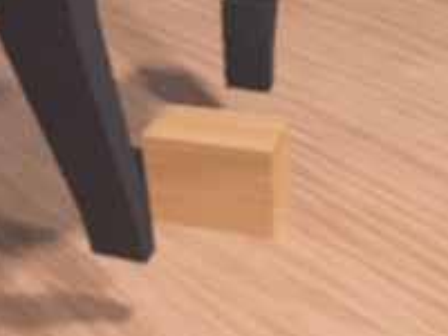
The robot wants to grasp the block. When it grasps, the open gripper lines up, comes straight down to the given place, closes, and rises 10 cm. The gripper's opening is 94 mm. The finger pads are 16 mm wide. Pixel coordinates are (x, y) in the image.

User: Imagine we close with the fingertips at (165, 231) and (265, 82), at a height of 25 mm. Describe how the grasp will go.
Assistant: It's held firmly, and lifts cleanly.
